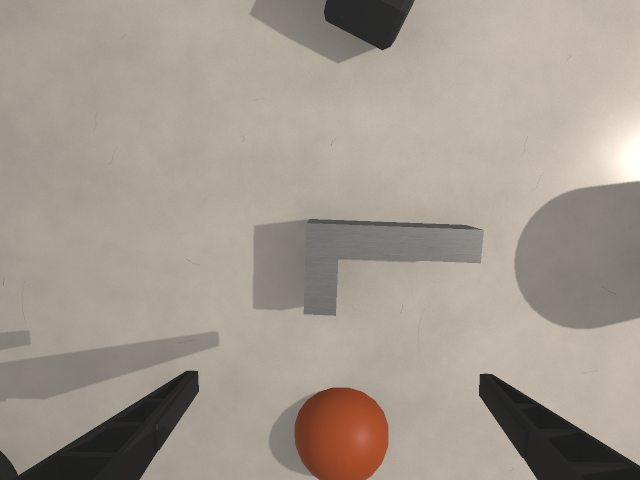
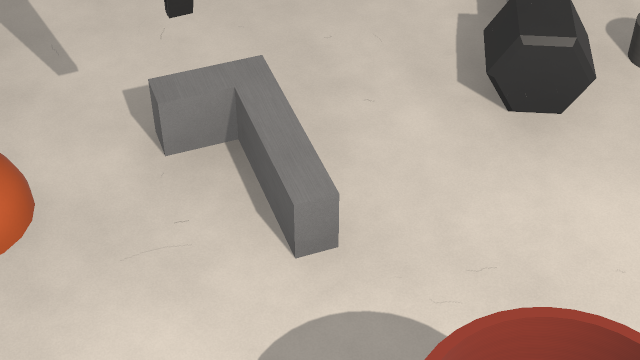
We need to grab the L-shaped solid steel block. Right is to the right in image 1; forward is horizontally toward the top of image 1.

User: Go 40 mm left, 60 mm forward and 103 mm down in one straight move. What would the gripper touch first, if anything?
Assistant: The L-shaped solid steel block
